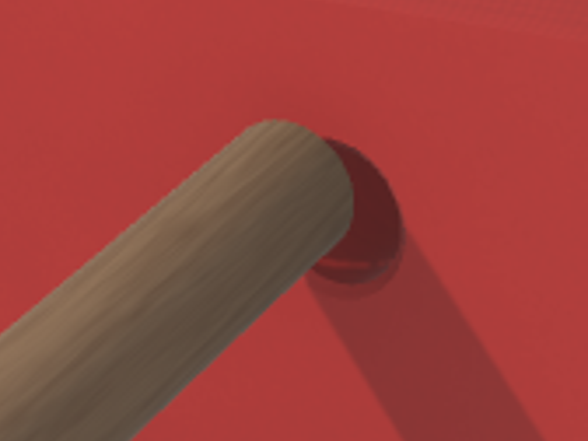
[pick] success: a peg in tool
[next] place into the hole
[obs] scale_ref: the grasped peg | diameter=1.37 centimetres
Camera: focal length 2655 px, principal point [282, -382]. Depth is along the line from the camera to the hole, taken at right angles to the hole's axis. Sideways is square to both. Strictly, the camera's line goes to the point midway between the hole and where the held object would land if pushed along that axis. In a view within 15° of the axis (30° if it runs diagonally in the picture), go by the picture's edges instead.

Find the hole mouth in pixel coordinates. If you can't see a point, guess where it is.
[332, 218]
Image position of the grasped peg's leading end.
[300, 178]
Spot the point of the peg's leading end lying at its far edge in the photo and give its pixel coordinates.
[266, 200]
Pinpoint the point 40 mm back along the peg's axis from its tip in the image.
[65, 387]
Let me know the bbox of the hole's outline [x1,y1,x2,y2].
[270, 148, 395, 288]
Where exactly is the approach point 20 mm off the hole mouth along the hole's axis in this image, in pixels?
[219, 295]
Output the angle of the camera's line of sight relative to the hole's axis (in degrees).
37°
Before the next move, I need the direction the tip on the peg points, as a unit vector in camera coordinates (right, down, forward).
[0.50, -0.27, 0.83]
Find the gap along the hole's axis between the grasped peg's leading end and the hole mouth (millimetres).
0.7 mm
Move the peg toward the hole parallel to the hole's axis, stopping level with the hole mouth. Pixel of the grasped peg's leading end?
[304, 175]
